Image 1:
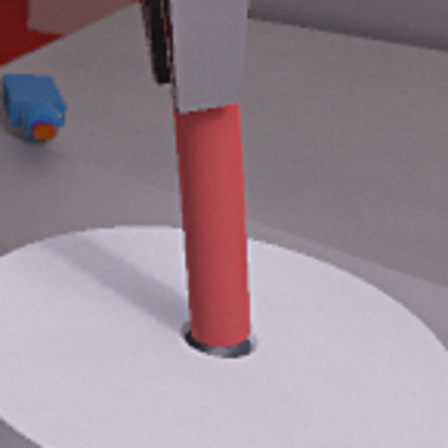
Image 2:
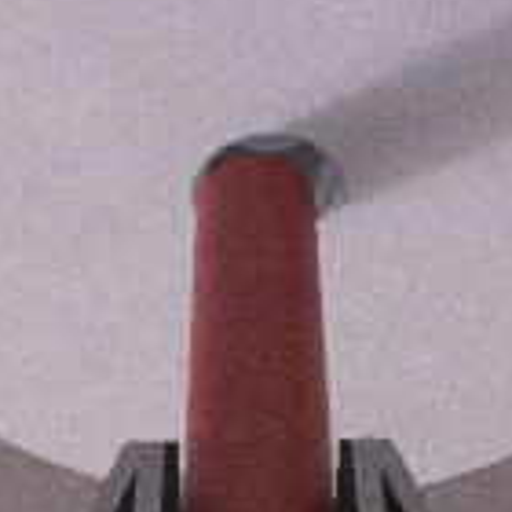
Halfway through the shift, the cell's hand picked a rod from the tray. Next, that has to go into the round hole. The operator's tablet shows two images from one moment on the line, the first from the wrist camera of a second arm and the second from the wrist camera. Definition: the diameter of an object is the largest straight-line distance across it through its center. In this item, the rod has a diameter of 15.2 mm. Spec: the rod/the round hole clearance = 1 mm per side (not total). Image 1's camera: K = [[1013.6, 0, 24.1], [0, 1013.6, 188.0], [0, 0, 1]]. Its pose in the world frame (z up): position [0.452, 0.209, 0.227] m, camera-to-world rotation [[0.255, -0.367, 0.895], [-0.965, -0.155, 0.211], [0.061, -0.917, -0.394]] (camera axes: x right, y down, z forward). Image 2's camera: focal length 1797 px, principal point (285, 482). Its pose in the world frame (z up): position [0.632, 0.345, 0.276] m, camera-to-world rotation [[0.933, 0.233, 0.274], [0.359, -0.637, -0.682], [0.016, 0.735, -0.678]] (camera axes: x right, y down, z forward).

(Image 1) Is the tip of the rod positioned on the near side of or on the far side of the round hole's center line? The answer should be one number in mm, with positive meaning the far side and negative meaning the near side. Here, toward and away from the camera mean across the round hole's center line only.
-1.8
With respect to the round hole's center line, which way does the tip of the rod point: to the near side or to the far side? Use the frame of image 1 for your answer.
far side
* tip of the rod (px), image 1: (221, 333)
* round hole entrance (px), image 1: (219, 336)
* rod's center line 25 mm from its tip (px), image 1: (215, 247)
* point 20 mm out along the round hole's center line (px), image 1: (230, 268)
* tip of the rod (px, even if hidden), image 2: (255, 204)
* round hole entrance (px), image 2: (269, 195)
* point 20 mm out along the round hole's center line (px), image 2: (271, 299)
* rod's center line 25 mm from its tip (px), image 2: (256, 303)
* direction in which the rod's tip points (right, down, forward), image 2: [-0.02, -0.59, 0.81]
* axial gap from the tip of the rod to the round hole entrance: 2.1 mm
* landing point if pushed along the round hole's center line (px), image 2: (255, 194)
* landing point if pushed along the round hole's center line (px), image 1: (220, 340)
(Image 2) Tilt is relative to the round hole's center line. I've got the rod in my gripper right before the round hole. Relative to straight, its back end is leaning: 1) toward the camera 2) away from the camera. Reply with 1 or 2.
1
